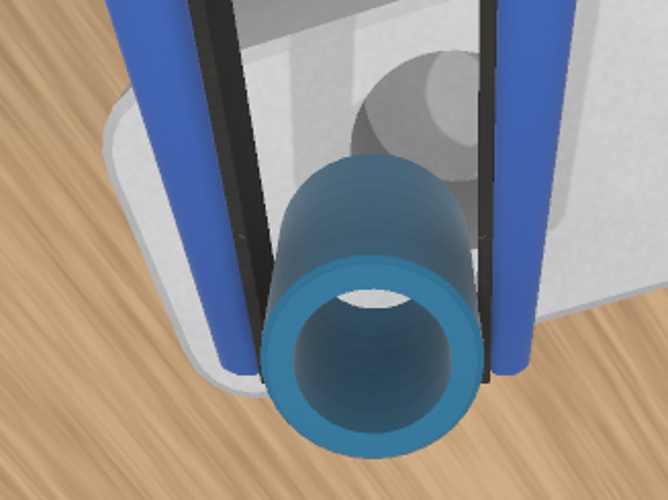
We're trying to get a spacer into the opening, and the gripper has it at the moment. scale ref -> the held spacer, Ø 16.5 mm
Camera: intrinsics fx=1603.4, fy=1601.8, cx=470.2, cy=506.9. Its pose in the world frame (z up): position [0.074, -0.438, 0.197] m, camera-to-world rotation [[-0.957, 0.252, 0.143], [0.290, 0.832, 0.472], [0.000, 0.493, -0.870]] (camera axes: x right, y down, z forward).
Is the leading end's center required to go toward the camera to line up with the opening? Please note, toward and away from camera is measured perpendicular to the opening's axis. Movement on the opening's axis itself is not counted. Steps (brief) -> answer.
Leading end at (374, 246), opening at (453, 154)
Gap along the axis ≈ 17.9 mm
Pushed straight in, it lands at (384, 181)
Its miss has a component of 34.2 px away from the camera
Scale that way ≈ 10.1 px/mm
Offset = 34.2 / 10.1 = 3.4 mm
Answer: Yes
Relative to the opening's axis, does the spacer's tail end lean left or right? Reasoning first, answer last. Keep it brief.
Leading end at (374, 246)
20 mm back along its center line: (373, 338)
If it were straight, that would be at (360, 338)
The difference has a component of 12.0 px right
At about 13.17 px/mm, that's 12.0 / 13.17 = 0.9 mm
Its tail end leans asin(0.9 / 20) = 3° that way, so its leading end points left
Answer: Right
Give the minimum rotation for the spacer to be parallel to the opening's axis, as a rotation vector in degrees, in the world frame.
[1, 3, 0]
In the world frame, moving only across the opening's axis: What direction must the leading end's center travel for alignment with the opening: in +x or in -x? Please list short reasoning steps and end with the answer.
Move right ≈ 6.4 mm, along [-0.92, 0.39, 0.00]
Move away from the camera ≈ -3.4 mm, along [0.39, 0.92, 0.00]
x: 6.4 × -0.92 + -3.4 × 0.39 = -7.2 mm
Answer: -x
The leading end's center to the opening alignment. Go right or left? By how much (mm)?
Right, 6.4 mm
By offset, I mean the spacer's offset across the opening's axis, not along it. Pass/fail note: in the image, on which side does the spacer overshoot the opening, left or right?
Left
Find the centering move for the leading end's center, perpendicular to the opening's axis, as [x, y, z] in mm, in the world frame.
[-7.2, -0.6, 0.0]
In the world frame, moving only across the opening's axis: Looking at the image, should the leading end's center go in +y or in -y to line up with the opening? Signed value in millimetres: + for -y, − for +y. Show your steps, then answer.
Move right ≈ 6.4 mm, along [-0.92, 0.39, 0.00]
Move away from the camera ≈ -3.4 mm, along [0.39, 0.92, 0.00]
y: 6.4 × 0.39 + -3.4 × 0.92 = -0.6 mm
Answer: 0.6
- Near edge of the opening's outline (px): (463, 50)
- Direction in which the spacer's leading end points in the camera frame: [-0.05, -0.49, 0.87]
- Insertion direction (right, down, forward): [0.00, -0.49, 0.87]
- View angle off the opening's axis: 17°
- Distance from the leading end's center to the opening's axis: 7.2 mm
